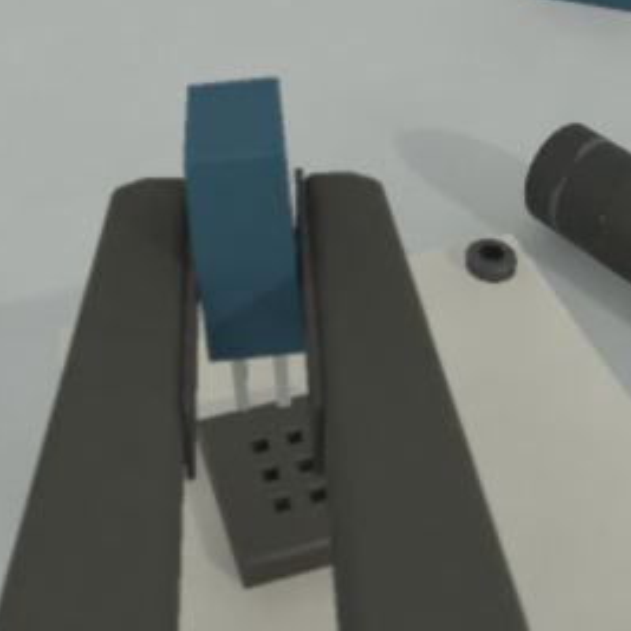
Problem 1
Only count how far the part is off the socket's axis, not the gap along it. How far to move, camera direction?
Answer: 6.0 mm away from the camera.
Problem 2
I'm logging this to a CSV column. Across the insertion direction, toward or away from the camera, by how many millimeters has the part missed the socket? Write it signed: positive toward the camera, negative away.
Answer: 6.0
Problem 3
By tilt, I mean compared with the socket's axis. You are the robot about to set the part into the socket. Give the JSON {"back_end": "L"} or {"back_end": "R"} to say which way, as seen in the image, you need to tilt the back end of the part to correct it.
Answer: {"back_end": "R"}
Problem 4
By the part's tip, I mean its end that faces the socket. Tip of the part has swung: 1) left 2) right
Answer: 2
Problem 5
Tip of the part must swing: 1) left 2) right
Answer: 1
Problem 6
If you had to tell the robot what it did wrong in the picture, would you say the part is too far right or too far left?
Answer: I'd say it's too far left.
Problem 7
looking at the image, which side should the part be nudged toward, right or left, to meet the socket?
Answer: right
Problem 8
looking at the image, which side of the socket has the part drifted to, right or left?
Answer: left
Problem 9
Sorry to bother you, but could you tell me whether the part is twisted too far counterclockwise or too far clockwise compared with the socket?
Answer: Clockwise
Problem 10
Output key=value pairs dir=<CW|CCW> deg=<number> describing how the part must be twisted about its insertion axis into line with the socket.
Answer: dir=CCW deg=15.2
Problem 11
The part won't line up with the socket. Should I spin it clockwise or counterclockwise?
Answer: Spin it 15.2° counterclockwise.
